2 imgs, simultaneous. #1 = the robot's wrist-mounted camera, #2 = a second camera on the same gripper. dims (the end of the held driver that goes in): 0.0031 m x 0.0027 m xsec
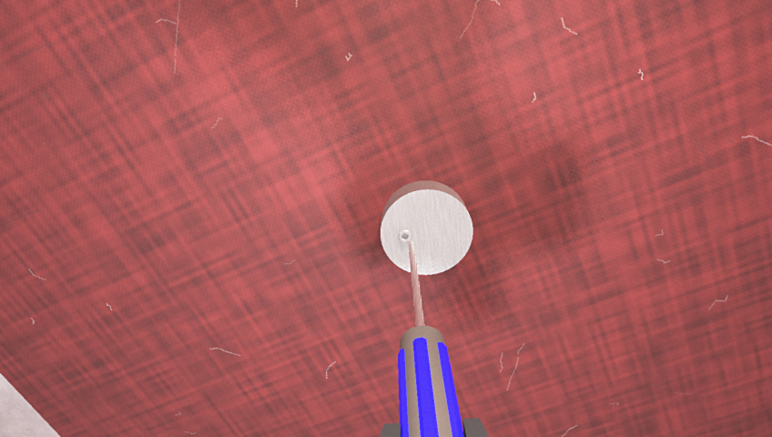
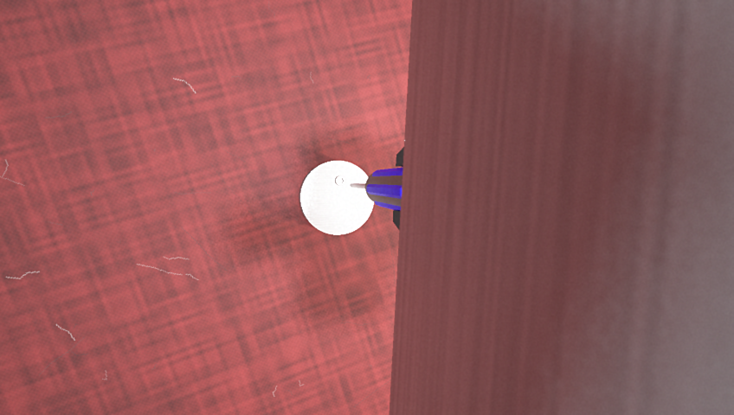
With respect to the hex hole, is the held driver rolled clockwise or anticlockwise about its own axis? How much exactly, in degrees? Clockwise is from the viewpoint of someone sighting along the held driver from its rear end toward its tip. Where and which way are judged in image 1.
Can't tell exactly from this view: probably between 21 deg clockwise and 24 deg anticlockwise. I'd look again from closer, or from another side.

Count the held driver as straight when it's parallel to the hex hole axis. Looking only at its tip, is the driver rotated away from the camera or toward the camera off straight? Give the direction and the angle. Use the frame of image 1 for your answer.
Toward the camera, 2°

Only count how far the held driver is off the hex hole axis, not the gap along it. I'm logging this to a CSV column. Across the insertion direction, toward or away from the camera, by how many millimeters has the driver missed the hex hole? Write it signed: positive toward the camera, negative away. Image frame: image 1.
4
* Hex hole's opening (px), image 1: [405, 236]
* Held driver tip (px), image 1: [411, 243]
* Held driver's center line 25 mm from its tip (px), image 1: [413, 268]
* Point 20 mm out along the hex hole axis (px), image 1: [406, 252]
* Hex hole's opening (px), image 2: [340, 180]
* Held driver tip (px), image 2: [351, 185]
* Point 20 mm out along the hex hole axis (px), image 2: [346, 180]
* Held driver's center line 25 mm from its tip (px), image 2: [359, 185]
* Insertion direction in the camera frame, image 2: [-0.24, -0.06, 0.97]
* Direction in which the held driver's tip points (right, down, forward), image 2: [-0.21, -0.06, 0.98]
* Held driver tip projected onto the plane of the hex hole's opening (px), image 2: [346, 185]
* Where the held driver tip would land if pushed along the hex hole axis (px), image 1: [409, 229]
